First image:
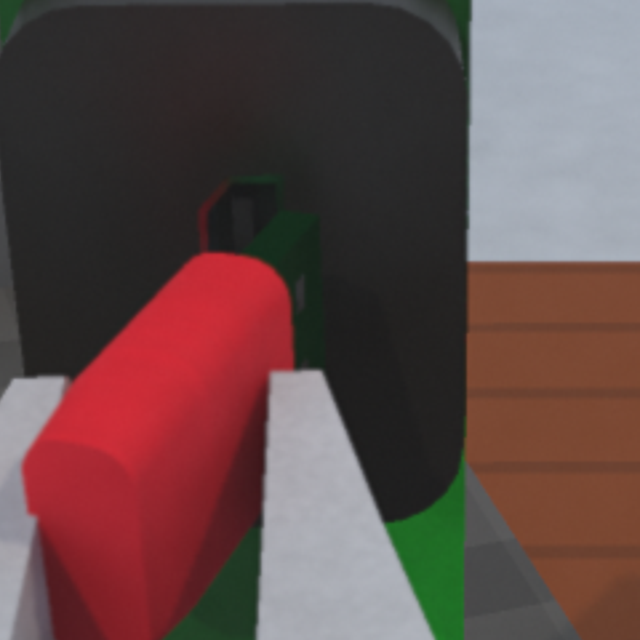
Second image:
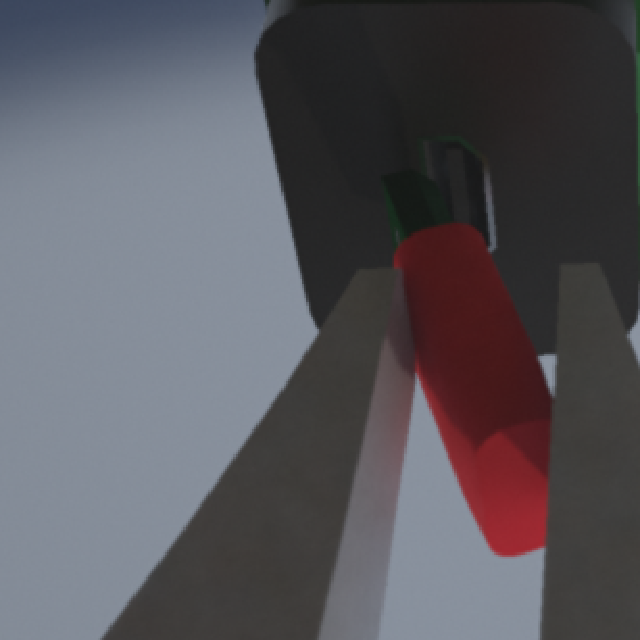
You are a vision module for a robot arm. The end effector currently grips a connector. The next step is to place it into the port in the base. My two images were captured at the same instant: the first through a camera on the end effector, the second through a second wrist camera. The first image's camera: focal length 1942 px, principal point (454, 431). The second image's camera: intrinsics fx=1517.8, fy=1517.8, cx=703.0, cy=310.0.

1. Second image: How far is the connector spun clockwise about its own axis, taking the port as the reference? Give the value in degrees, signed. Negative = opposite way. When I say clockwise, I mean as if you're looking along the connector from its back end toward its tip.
-1
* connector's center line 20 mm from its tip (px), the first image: (172, 451)
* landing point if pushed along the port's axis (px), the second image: (420, 203)
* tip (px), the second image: (416, 230)
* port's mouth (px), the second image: (459, 204)
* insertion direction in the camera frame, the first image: [-0.05, -0.51, 0.86]
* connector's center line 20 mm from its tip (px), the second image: (481, 385)
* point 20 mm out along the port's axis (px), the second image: (441, 366)
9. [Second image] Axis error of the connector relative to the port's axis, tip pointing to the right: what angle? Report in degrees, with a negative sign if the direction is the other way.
-19
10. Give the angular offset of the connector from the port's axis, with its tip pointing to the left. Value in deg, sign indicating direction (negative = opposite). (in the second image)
+19
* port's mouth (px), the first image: (245, 277)
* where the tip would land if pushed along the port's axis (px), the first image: (294, 279)
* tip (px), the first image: (293, 303)
